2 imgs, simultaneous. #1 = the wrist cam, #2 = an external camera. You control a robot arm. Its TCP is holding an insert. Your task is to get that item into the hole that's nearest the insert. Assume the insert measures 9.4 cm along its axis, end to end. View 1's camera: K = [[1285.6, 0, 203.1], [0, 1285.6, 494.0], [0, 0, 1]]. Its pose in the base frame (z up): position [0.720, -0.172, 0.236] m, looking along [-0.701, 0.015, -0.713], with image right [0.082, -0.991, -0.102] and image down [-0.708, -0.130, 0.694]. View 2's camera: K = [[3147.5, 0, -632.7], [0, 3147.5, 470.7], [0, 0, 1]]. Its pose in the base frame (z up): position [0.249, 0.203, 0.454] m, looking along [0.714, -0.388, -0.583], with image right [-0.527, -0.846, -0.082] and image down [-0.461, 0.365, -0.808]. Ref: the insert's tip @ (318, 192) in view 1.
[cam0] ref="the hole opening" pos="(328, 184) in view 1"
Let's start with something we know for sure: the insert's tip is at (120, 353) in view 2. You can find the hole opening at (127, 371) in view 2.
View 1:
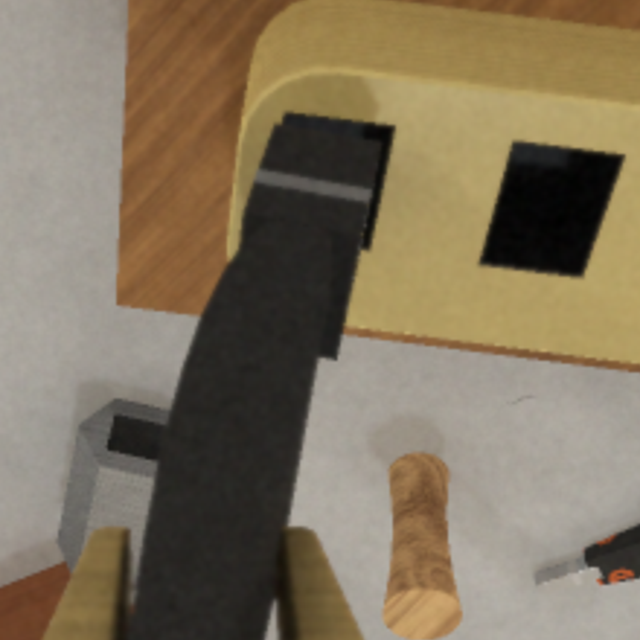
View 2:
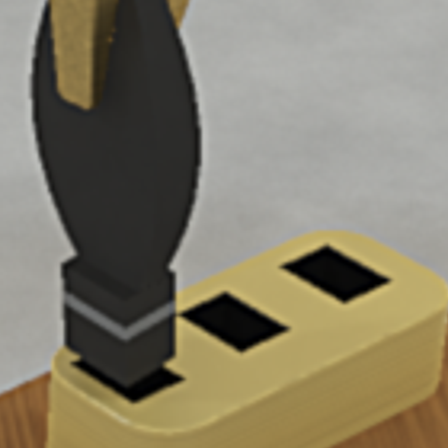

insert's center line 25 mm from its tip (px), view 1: (286, 306)
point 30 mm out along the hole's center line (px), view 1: (320, 321)
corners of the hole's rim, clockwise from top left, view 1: (285, 113), (393, 127), (368, 249), (268, 236)
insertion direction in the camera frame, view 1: [0.10, -0.69, 0.71]
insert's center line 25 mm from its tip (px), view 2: (117, 254)
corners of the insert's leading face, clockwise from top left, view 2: (67, 349), (114, 321), (173, 358), (125, 386)
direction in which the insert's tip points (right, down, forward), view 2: [0.17, 0.76, 0.63]
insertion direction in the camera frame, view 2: [0.08, 0.81, 0.58]
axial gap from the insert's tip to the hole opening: 4.3 mm
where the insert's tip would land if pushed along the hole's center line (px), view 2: (118, 371)
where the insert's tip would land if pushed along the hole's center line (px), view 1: (319, 175)
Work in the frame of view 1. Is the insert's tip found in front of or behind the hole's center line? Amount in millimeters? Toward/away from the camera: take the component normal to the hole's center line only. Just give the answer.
1.2 mm in front
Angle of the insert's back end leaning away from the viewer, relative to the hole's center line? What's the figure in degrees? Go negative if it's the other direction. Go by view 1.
0
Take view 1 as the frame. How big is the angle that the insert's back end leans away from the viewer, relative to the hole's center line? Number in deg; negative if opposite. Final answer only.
0
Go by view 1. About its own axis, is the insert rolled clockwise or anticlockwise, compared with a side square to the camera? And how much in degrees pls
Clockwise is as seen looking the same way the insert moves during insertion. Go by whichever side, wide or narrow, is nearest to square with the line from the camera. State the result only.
6° anticlockwise
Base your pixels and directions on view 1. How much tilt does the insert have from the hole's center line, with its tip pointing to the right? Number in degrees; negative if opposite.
6
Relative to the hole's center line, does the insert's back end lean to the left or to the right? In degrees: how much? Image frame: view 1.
6° left
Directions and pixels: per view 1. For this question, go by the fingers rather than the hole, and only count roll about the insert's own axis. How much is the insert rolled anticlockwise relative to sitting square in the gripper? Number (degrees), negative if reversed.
-5
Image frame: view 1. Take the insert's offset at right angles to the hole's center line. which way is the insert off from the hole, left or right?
left
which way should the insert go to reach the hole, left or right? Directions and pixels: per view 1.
right
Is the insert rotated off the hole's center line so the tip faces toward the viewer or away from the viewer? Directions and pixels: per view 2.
away
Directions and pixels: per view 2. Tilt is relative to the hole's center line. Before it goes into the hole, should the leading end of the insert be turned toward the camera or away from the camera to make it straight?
toward
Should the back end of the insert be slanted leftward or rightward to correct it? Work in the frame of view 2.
It should be slanted rightward.
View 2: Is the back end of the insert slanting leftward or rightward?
It slants leftward.
